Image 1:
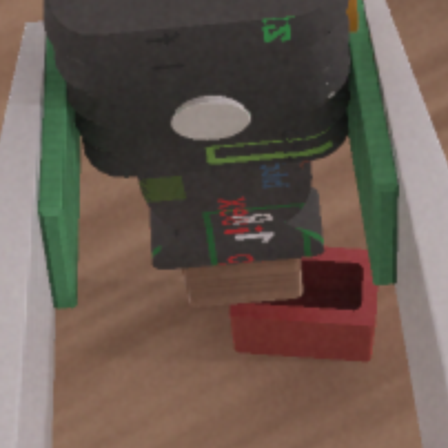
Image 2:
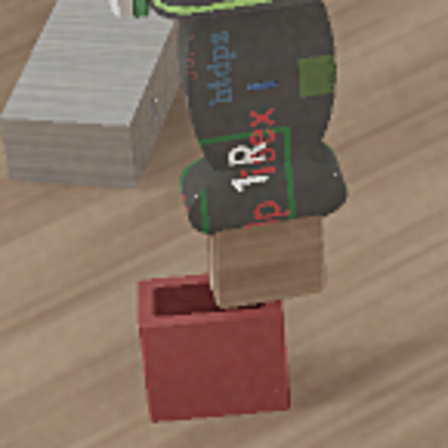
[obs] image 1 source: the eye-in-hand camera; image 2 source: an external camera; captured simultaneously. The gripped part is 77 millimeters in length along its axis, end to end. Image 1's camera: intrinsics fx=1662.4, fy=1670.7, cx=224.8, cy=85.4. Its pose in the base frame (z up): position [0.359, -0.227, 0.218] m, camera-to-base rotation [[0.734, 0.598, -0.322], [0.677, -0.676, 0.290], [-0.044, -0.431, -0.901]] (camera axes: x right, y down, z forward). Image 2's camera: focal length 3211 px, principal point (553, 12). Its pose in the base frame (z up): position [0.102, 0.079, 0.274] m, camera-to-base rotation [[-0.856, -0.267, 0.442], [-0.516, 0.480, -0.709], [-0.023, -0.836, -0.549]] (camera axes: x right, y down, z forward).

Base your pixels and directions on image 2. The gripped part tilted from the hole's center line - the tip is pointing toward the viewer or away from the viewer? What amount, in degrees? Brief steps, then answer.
If it were straight, the gripped part would be seen about 52° from end-on
It's seen about 49° from end-on
Its top leans 52 - 49 = 3° toward the viewer, so its tip points away from the viewer
Final answer: 3° away
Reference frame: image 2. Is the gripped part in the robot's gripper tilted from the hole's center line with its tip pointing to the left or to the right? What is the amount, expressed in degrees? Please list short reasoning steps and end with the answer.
Tip at (267, 286)
30 mm back along its center line: (259, 103)
If it were straight, that would be at (250, 96)
The difference has a component of 7.6 px to the right
At about 8.07 px/mm, that's 7.6 / 8.07 = 0.9 mm
Its top leans asin(0.9 / 30) = 2° that way, so its tip points to the left
Final answer: 2° left
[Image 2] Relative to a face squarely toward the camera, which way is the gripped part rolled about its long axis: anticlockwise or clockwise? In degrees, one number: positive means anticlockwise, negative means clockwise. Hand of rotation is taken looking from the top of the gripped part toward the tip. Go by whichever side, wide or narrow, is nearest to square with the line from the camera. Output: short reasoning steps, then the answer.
Across its tip, its midline runs from (215, 295) to (319, 278)
Square to the camera, that would run from (214, 289) to (320, 283)
So it's rolled about 10° anticlockwise
Final answer: +10
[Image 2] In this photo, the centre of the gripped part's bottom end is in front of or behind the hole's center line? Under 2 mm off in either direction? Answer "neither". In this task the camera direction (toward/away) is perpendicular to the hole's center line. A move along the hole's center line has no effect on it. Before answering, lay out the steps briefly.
Image 2: tip at (267, 286), hole at (209, 297)
Image 1: tip at (244, 281), hole at (304, 283)
Let g be the gap along the axis, d the offset away from image 2's camera, and s the offset to the right in image 2
s ≈ 7.6 mm
In image 2 it looks 0.5 mm out along the axis: 0.79 g + 0.61 d - 0.01 s = 0.5
In image 1 it looks 0.1 mm out along the axis: 0.32 g - 0.95 d + 0.04 s = 0.1
Solving: g = 0.4 mm, d = 0.4 mm
Final answer: neither
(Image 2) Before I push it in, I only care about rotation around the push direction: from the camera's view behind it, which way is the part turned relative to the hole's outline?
Counterclockwise
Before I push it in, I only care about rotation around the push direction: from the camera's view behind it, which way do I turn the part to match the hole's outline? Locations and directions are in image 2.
Clockwise
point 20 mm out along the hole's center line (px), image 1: (304, 226)
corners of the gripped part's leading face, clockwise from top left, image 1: (189, 265), (296, 256), (300, 298), (192, 307)
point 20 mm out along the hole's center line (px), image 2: (196, 172)
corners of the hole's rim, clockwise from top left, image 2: (152, 287), (265, 277), (267, 307), (152, 317)
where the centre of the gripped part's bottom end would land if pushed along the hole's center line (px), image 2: (268, 289)
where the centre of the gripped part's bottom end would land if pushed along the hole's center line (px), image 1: (244, 283)
